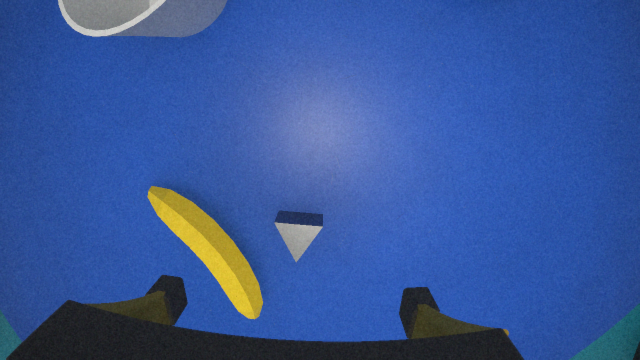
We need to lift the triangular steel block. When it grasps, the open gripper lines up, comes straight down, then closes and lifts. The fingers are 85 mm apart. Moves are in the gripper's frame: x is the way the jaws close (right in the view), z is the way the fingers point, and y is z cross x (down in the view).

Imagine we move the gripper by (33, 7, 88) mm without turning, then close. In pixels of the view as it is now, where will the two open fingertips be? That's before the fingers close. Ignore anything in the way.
(288, 228) and (416, 230)

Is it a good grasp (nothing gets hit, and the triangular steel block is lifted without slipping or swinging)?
No

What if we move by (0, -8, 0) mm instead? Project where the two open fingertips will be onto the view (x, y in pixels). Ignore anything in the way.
(182, 274) and (404, 285)

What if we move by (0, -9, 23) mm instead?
(201, 247) and (392, 255)
